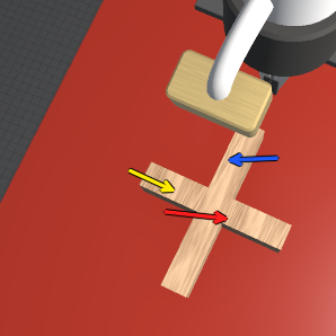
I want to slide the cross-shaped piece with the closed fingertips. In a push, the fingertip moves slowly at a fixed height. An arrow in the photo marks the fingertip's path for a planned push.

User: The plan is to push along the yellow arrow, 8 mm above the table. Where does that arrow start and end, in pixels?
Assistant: From (130, 170) to (172, 189)

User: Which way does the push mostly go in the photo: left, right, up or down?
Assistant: right

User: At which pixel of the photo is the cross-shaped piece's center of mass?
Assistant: (215, 207)

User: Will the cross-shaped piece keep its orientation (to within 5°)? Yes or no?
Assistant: Yes
